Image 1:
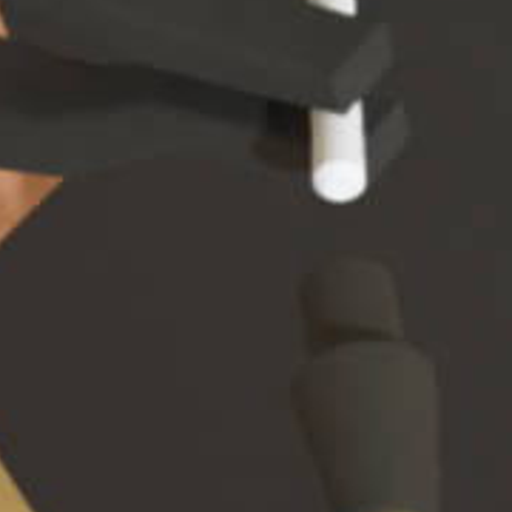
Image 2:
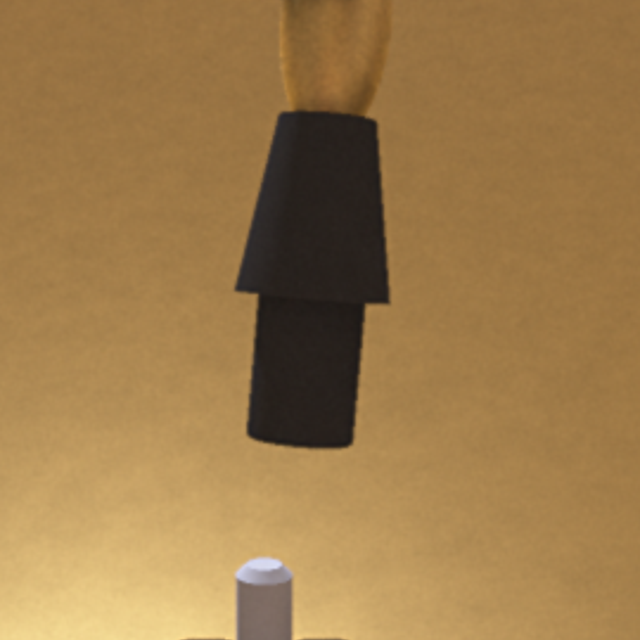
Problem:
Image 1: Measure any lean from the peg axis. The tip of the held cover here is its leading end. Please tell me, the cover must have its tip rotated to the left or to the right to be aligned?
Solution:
To the right.

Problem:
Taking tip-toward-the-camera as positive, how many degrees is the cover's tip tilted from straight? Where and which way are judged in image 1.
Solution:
4 degrees

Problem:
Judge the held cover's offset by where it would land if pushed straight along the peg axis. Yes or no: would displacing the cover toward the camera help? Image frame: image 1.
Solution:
Yes

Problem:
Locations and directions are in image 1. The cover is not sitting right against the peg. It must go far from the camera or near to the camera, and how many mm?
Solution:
Near to the camera, by 3 mm.
